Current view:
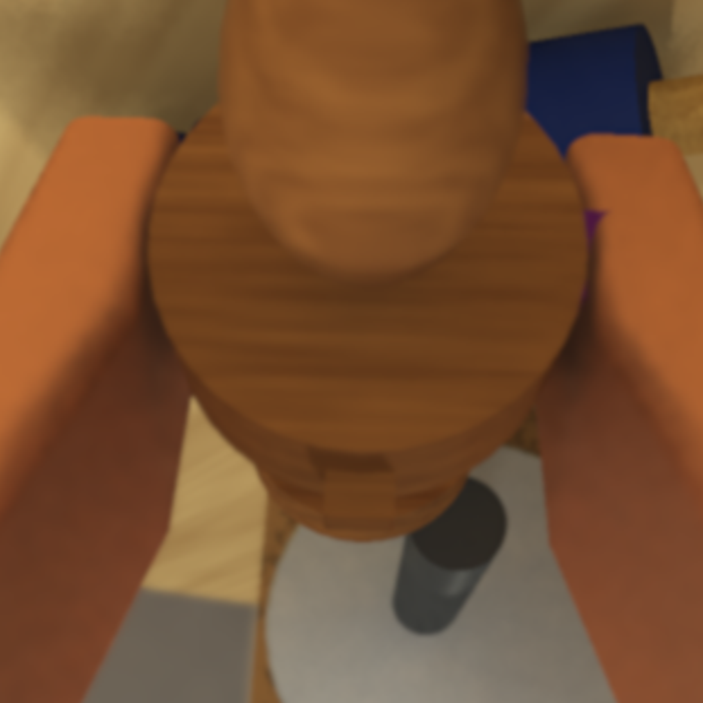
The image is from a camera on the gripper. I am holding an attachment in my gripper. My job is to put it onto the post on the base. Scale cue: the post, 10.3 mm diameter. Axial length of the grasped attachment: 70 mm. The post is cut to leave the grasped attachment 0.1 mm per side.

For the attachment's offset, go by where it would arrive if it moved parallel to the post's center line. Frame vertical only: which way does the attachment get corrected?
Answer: Toward the bottom
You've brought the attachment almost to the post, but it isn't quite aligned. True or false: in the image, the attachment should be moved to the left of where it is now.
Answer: False
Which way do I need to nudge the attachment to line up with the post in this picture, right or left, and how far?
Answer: Right, 10.1 mm
